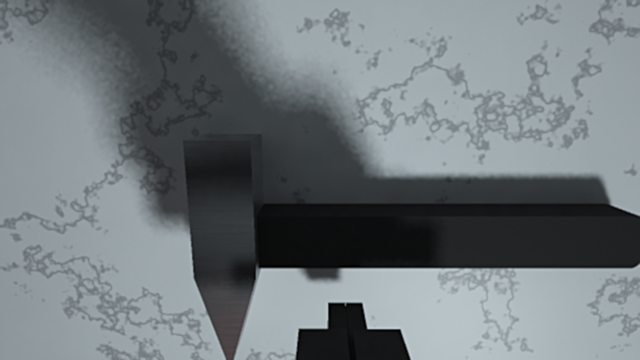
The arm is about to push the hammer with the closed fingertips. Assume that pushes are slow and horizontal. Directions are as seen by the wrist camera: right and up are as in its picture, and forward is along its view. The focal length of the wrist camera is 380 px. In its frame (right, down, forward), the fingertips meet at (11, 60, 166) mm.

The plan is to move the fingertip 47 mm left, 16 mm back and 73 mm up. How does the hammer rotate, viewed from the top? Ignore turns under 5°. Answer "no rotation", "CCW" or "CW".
CCW
